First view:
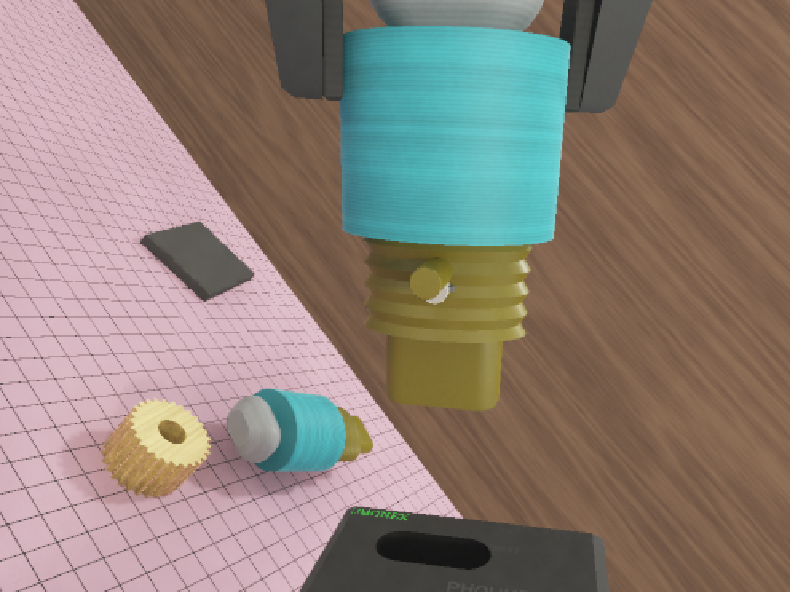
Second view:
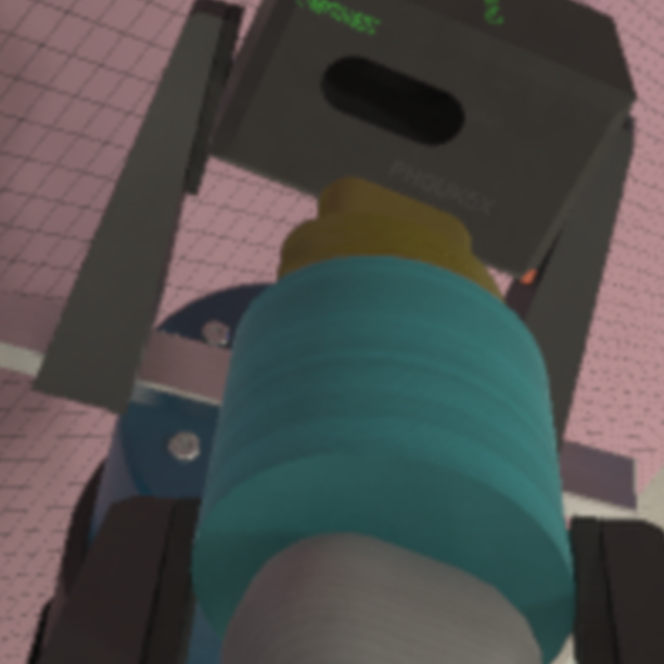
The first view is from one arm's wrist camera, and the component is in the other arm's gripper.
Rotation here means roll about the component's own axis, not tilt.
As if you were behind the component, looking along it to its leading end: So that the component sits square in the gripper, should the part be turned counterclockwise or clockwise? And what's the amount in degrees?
Counterclockwise, 23°
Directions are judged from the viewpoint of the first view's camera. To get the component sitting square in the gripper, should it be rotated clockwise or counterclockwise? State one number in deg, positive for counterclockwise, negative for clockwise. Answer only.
23
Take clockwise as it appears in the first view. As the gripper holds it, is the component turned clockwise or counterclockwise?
Clockwise
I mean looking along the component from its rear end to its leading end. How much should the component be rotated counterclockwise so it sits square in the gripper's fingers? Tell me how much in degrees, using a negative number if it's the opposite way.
23
